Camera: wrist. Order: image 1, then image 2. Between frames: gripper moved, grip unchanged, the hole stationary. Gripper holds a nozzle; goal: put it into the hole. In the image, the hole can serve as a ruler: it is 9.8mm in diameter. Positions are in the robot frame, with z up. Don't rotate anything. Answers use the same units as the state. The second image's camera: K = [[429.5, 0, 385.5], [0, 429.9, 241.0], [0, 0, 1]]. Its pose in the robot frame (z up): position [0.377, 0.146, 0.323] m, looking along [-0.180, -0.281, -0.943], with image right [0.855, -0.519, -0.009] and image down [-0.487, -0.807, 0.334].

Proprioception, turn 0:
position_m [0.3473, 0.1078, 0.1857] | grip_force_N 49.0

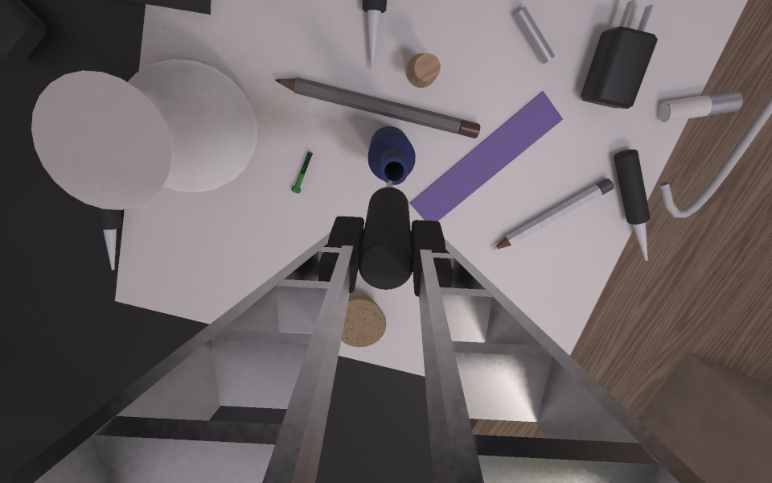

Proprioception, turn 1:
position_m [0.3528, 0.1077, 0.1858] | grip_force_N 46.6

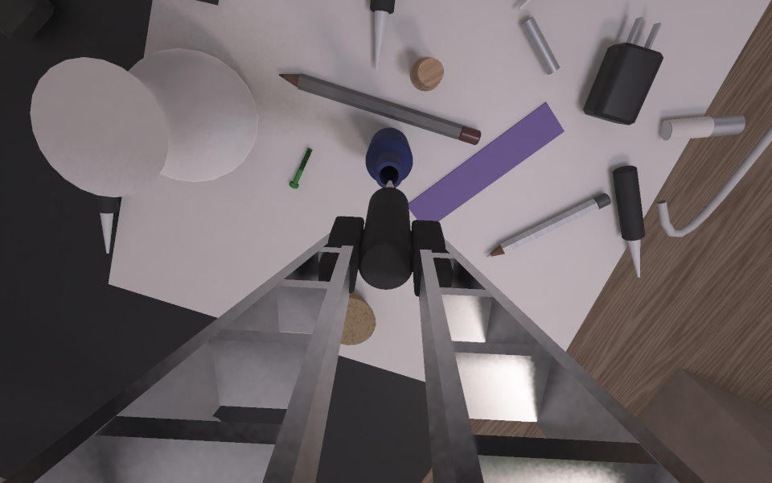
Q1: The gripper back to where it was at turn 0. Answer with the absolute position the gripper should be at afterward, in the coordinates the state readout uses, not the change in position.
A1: [0.3473, 0.1078, 0.1857]
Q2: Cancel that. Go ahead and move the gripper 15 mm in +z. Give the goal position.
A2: [0.3528, 0.1077, 0.2008]
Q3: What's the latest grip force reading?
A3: 46.6 N
